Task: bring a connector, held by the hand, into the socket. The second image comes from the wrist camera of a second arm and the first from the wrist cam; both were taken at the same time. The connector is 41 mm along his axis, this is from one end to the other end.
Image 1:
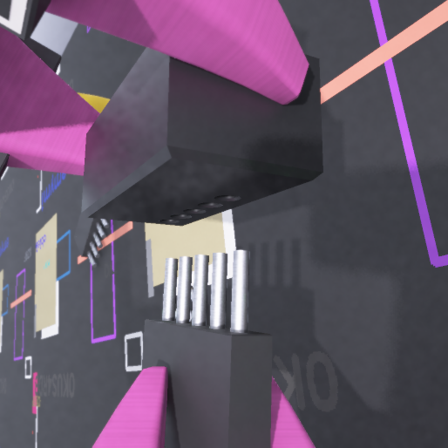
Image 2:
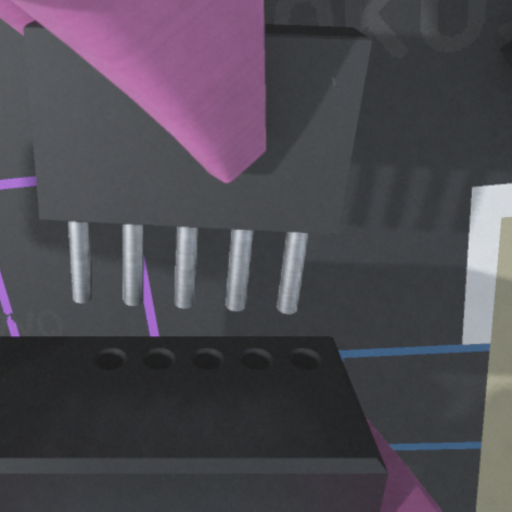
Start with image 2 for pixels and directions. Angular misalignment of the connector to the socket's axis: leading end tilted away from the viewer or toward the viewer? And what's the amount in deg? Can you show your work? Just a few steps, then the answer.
Leading end at [184, 302]
20 mm back along its center line: [189, 184]
If it were straight, that would be at [185, 183]
The difference has a component of 1.0 px toward the viewer
At about 2.62 px/mm, that's 1.0 / 2.62 = 0.4 mm
Its rear end leans asin(0.4 / 20) = 1° that way, so its leading end points away from the viewer
Answer: Away, 1 deg

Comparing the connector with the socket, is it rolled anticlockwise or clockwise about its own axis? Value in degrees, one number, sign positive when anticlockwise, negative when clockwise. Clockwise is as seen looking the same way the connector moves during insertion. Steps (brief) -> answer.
Across its leading end, its midline runs from [73, 297] to [296, 308]
Matched to the socket, that would run from [72, 300] to [295, 305]
So it's rolled about 3° clockwise
Answer: -3

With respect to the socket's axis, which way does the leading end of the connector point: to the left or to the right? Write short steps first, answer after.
Leading end at [184, 302]
20 mm back along its center line: [189, 184]
If it were straight, that would be at [185, 183]
The difference has a component of 4.3 px to the right
At about 7.08 px/mm, that's 4.3 / 7.08 = 0.6 mm
Its rear end leans asin(0.6 / 20) = 2° that way, so its leading end points to the left
Answer: Left

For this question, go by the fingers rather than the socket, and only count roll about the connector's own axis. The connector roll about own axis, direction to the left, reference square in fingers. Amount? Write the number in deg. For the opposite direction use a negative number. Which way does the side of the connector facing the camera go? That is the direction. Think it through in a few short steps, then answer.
Across its leading end, its midline runs from [73, 297] to [296, 308]
Square in the fingers, that would run from [77, 332] to [275, 277]
So it's rolled about 30° to the left
Answer: 30
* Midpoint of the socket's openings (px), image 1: [194, 211]
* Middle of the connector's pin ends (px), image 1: [202, 255]
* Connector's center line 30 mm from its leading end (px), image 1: [195, 395]
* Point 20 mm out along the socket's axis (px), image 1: [193, 297]
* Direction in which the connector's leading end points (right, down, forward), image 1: [0.04, -0.99, 0.17]
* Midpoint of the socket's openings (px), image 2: [207, 358]
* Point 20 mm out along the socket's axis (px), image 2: [210, 251]
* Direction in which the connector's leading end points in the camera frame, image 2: [-0.03, 0.89, 0.45]
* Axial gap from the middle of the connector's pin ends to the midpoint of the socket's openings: 10.7 mm
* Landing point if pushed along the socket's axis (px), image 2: [183, 357]
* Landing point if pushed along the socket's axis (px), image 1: [202, 208]
